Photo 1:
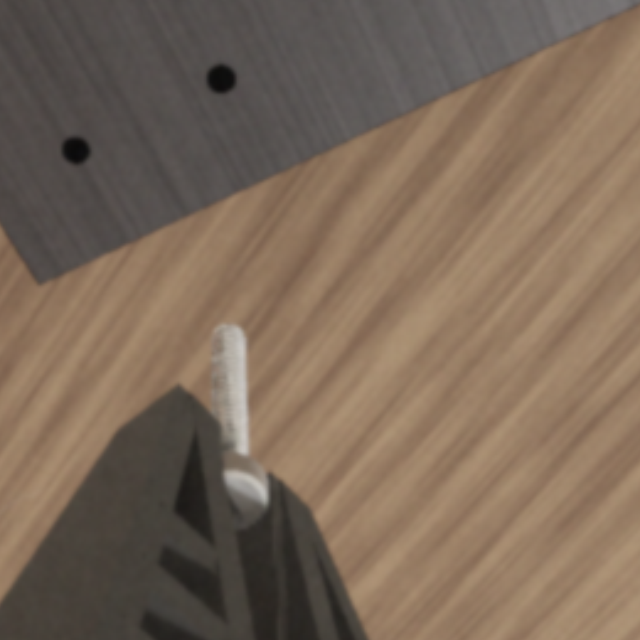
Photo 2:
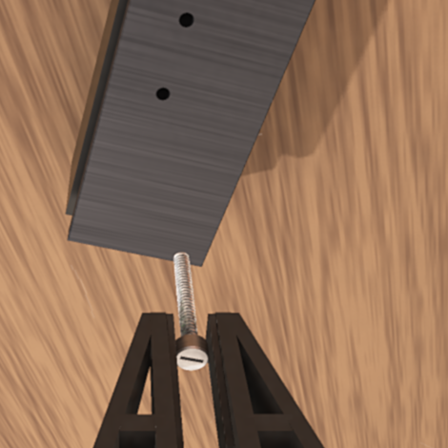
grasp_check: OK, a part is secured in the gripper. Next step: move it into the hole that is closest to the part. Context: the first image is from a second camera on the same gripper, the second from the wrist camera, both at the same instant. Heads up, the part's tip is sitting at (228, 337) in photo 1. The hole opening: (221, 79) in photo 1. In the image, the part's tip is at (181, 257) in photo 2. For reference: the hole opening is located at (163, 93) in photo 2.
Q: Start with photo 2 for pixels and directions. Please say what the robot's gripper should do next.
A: Shift the part 1.1 mm toward the viewer. Then push it straight in.
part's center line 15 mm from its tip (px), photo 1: (229, 428)
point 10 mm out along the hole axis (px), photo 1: (221, 108)
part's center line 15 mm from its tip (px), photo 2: (187, 313)
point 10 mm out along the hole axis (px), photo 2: (164, 111)
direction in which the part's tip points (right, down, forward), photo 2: [0.00, -0.60, 0.80]
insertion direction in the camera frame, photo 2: [0.00, -0.60, 0.80]
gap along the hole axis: 67.5 mm
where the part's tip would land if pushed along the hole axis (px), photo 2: (164, 97)
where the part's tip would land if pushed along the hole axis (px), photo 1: (224, 70)
